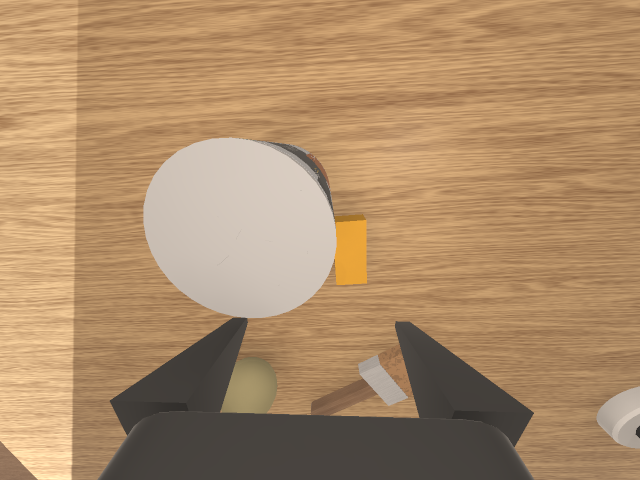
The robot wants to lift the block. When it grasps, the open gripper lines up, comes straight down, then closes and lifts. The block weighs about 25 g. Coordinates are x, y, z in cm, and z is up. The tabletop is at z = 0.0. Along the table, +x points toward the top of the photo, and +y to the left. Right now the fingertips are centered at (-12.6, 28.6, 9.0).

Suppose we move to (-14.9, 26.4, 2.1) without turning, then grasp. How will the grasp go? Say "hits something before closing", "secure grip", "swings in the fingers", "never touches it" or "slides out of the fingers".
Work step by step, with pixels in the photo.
Open fingertips: (300, 285) and (395, 287)
Their height above the table: 2.1 cm
Way in: clear.
Between the pads: nothing. They close 0.3 cm short of it.
Answer: never touches it

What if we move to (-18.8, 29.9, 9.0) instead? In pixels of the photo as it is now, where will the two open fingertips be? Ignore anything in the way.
(239, 393) and (363, 397)

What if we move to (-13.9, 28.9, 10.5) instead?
(236, 359) and (394, 363)
